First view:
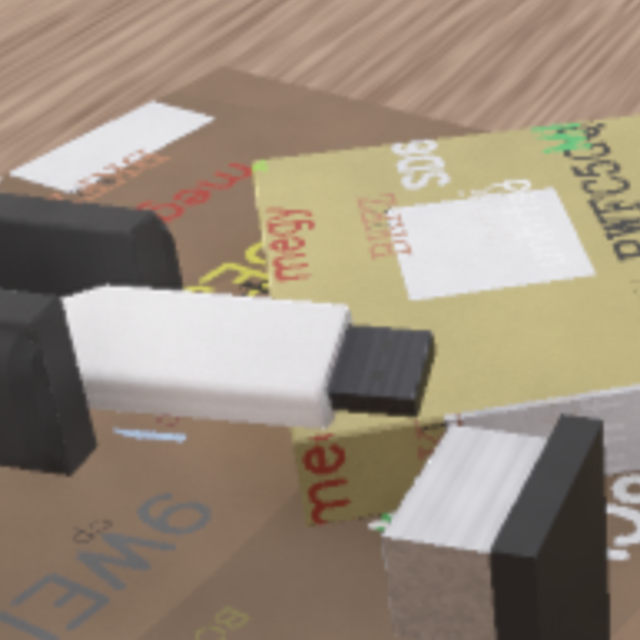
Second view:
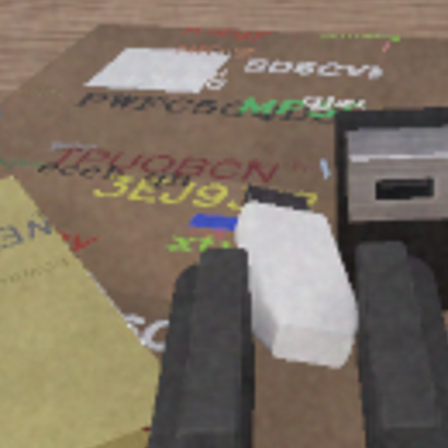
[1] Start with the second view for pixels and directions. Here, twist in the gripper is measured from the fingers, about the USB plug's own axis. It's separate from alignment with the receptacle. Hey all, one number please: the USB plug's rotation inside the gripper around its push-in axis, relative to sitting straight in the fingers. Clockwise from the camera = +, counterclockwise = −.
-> 18°

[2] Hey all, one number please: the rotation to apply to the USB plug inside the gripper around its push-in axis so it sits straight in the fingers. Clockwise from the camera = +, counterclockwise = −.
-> -18°

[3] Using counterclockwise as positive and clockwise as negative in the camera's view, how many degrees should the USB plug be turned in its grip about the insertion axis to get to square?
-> +18°

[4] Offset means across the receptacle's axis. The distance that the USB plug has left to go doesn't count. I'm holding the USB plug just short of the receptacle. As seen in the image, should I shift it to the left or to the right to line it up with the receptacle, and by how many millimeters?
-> To the right, 26.8 mm

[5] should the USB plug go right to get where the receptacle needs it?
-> yes

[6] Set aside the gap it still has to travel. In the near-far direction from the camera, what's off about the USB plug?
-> It's too near the camera.

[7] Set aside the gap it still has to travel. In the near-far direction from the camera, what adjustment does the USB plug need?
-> Move it farther from the camera.

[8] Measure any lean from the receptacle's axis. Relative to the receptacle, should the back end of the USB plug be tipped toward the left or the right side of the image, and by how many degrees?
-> Toward the left side, 7 degrees

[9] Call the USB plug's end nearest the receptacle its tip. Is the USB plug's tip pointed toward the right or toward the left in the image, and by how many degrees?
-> Toward the left, 7°

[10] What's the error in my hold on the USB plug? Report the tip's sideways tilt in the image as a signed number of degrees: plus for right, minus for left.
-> -7°

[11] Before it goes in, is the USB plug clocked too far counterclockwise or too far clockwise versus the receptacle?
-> clockwise
